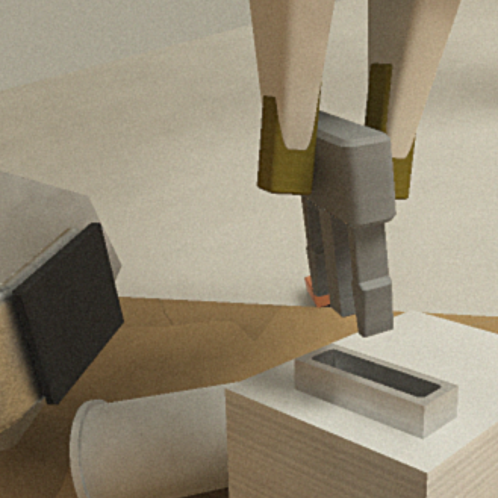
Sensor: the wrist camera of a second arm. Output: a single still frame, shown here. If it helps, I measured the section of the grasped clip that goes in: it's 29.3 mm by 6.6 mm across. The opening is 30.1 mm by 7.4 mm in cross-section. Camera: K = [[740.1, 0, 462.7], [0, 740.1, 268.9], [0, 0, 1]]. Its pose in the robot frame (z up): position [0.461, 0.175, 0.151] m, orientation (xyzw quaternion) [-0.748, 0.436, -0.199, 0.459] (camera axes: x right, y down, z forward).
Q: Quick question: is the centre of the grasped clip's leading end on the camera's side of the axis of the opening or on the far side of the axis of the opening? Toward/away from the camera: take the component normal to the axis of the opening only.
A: far side
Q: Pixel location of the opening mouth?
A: (374, 371)
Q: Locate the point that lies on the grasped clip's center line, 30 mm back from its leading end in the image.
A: (336, 168)
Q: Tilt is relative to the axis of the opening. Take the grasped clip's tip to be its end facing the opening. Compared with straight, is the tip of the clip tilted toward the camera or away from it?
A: The tip is tilted 5° away from the camera.
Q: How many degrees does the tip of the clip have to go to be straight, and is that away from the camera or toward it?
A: 5°, toward the camera
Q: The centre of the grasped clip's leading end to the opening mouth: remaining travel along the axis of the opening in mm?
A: 12.2 mm
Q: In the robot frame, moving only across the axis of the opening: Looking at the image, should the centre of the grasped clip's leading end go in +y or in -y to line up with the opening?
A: -y
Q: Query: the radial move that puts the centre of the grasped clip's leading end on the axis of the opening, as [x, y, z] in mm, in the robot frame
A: [0.2, -6.3, -0.1]
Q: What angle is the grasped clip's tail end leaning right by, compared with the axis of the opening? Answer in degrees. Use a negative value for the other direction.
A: -6
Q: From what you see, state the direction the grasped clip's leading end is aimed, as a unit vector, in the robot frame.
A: [-0.15, -0.02, -0.99]
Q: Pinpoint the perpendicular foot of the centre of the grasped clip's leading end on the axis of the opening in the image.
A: (375, 316)
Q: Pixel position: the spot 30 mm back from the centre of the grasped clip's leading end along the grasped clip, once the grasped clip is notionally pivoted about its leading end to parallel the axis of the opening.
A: (353, 165)
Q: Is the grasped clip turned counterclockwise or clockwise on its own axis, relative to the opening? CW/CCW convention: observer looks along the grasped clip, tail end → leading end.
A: clockwise
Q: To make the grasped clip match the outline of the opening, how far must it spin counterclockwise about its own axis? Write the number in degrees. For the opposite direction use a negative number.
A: 24
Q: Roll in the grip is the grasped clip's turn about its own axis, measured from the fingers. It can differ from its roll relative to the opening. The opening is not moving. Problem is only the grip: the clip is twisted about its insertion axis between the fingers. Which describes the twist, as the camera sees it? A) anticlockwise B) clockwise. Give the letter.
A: B
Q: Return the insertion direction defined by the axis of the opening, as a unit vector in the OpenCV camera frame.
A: [-0.05, 0.96, 0.28]
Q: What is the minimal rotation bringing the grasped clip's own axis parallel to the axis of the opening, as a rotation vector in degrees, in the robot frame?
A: [1, 8, 0]
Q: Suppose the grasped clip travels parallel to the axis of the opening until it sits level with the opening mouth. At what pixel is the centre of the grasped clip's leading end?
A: (350, 364)
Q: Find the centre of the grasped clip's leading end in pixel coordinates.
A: (351, 309)
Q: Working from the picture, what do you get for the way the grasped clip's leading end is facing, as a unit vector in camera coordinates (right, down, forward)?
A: [0.04, 0.92, 0.38]
